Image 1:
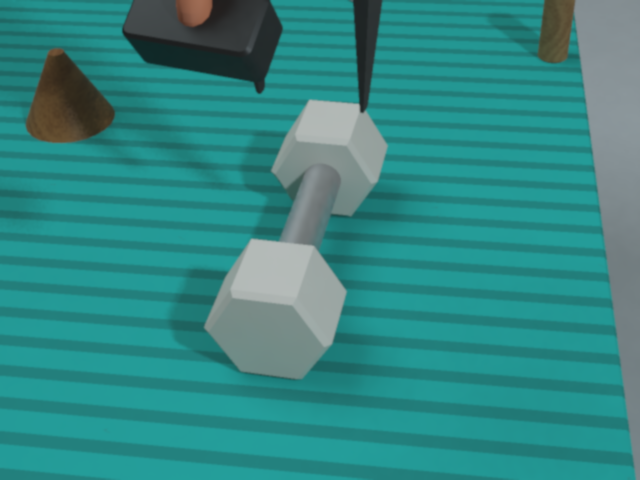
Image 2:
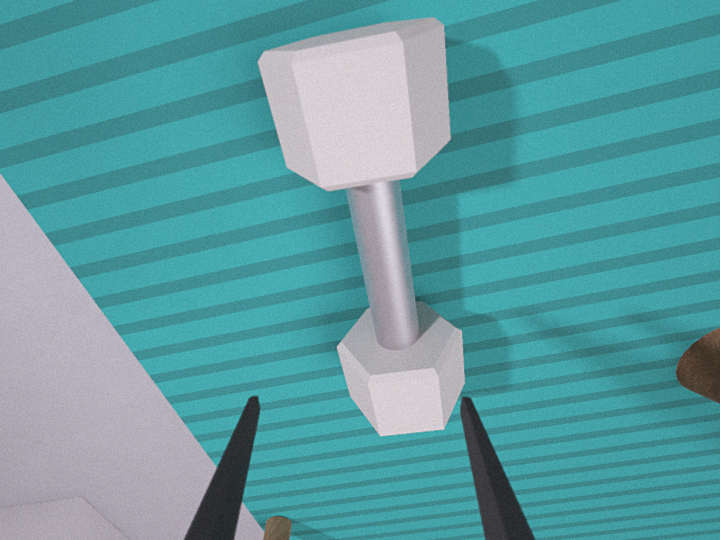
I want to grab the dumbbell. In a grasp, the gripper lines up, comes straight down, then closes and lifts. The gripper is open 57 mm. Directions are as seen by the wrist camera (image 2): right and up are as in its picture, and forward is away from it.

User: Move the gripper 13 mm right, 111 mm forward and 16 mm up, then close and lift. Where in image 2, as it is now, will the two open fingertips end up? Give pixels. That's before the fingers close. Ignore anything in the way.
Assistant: (332, 308) and (436, 308)

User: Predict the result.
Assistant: It swings in the fingers, since they grip too far from its center of mass.
